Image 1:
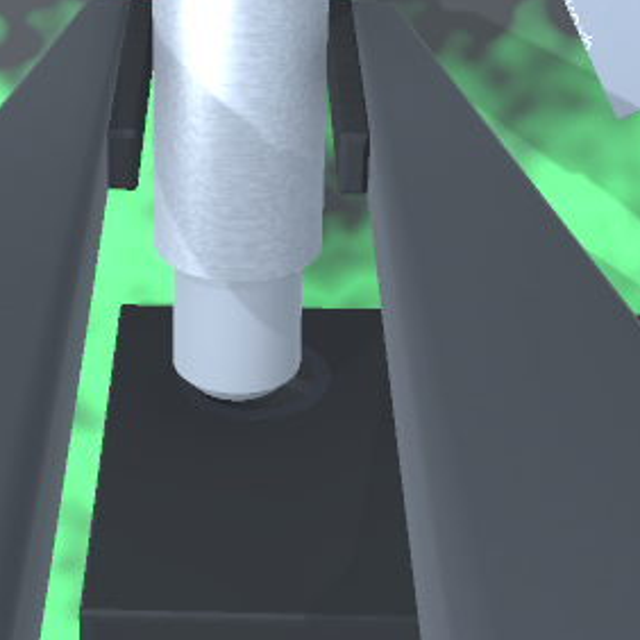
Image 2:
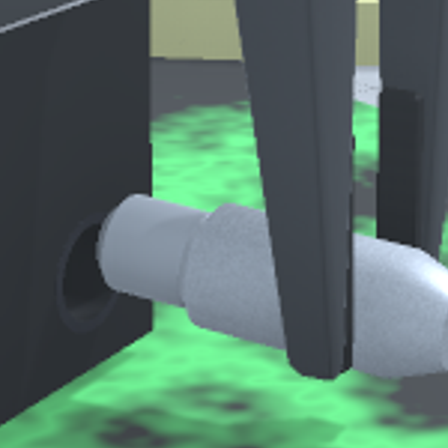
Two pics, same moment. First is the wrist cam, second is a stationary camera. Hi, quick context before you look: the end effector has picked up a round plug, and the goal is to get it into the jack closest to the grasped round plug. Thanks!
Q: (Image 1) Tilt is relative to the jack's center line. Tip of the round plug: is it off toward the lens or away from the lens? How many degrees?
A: Toward the lens, 2.7°
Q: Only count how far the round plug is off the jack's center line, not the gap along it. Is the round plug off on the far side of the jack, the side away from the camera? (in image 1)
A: No
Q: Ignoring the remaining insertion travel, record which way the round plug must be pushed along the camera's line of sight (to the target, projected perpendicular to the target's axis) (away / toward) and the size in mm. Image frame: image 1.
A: Away, 4.3 mm
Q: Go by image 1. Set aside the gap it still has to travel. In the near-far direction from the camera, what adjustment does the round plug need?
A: Move it farther from the camera.
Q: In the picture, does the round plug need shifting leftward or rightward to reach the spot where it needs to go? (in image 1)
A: It needs shifting rightward.
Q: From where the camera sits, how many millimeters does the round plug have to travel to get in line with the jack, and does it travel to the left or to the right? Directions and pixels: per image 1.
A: 1.6 mm, to the right
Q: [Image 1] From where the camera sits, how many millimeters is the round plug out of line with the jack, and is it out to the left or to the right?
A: 1.6 mm, to the left
